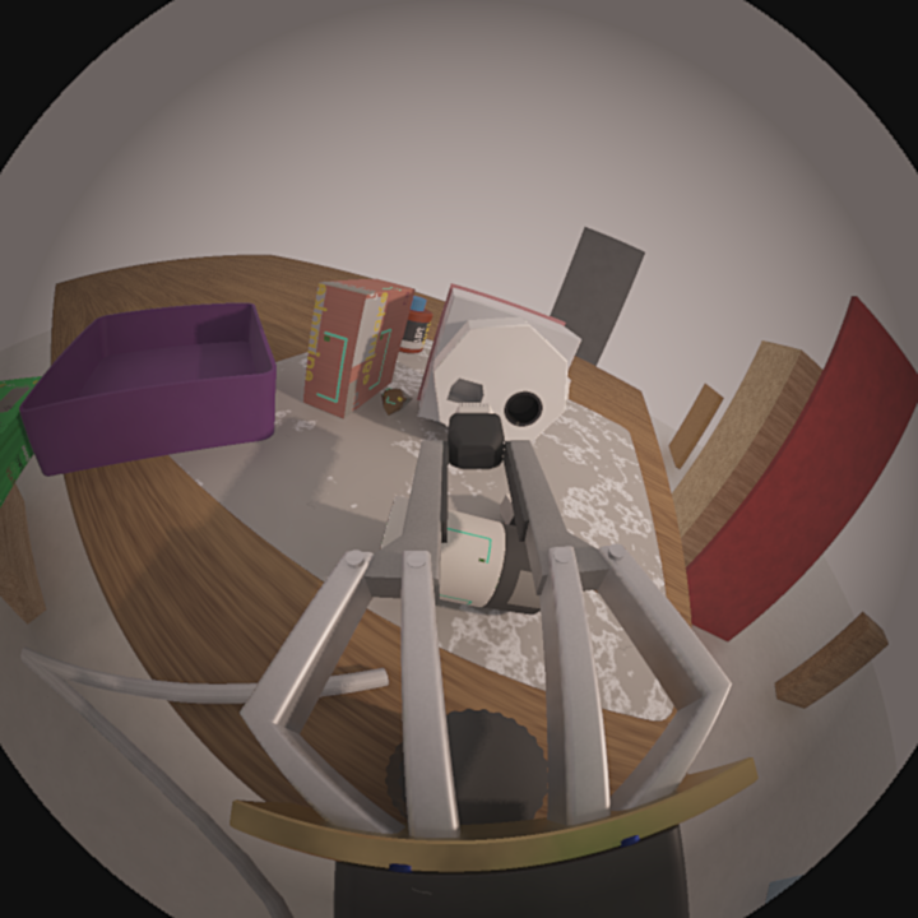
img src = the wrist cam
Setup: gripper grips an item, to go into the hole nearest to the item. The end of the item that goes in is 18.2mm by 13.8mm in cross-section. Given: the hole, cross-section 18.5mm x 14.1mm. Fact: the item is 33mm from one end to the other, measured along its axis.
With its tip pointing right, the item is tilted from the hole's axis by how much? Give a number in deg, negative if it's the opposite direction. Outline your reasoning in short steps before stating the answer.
Tip at (474, 416)
30 mm back along its center line: (475, 453)
If it were straight, that would be at (478, 453)
The difference has a component of 2.9 px left
At about 2.69 px/mm, that's 2.9 / 2.69 = 1.1 mm
Its tail end leans asin(1.1 / 30) = 2° that way, so its tip points right
Answer: +2

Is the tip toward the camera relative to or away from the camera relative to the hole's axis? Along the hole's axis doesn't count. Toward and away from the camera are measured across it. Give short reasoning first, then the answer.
Tip at (474, 416), hole at (466, 392)
Gap along the axis ≈ 36.7 mm
Pushed straight in, it lands at (470, 386)
Its miss has a component of 6.4 px toward the camera
Scale that way ≈ 1.67 px/mm
Offset = 6.4 / 1.67 = 3.8 mm
Answer: Toward

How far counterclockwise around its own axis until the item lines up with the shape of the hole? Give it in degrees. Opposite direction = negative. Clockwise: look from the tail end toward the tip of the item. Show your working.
Across its tip, its midline runs from (453, 416) to (494, 417)
Matched to the hole, that would run from (454, 411) to (493, 422)
So it's rolled about 17° counterclockwise
Answer: -17
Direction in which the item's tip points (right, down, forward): [0.02, -0.56, 0.83]
